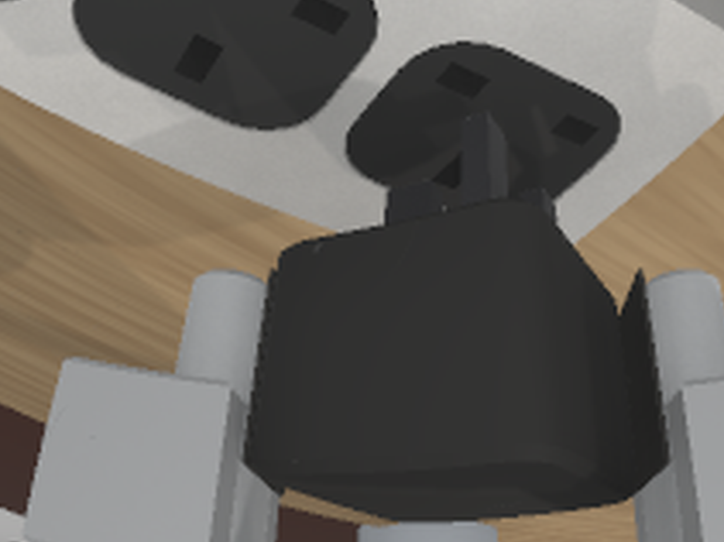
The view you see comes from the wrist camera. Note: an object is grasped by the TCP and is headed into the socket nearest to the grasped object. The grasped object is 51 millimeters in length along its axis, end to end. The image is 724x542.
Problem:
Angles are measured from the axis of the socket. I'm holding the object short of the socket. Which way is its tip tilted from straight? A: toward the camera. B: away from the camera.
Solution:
A

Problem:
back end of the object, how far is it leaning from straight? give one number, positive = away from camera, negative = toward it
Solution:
+6°

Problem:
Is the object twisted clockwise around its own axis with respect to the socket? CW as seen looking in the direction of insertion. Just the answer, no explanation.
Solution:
yes

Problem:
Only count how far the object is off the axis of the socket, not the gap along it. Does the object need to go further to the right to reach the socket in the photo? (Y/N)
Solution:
Y

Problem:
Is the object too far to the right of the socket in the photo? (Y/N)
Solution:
N

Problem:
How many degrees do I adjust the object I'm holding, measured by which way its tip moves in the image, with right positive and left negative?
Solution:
-5°

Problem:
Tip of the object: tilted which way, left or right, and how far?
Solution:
5° to the right

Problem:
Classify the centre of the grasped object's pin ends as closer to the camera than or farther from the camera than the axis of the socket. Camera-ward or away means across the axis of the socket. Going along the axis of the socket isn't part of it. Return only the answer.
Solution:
farther
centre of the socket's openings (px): (484, 144)
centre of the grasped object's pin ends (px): (456, 178)
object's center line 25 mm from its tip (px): (456, 322)
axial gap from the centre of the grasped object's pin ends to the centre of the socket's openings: 4 mm
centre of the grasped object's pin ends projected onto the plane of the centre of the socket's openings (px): (454, 160)
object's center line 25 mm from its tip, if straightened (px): (471, 313)
